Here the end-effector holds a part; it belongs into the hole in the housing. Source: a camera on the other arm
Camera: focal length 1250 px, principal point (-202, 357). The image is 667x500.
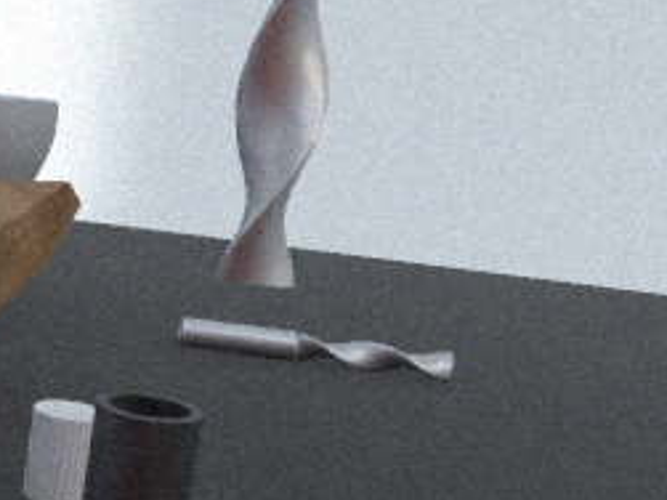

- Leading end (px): (254, 283)
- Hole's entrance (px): (149, 406)
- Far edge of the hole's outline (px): (152, 396)
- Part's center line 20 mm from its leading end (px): (274, 146)
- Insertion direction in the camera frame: [-0.08, 0.97, 0.25]
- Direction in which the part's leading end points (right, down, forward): [-0.09, 0.98, 0.15]
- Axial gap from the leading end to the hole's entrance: 22.4 mm
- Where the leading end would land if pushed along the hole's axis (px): (229, 427)
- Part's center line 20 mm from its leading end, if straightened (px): (277, 146)

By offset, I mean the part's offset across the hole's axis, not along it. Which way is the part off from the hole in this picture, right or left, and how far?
Right, 12.2 mm

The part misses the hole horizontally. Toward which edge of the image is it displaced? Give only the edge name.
right

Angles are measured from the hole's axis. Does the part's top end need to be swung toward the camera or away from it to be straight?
The top end needs to be swung toward the camera.

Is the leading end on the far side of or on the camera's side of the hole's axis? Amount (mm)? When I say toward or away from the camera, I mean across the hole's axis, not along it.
5.0 mm to the camera's side

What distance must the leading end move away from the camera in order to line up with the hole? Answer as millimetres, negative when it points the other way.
5.0
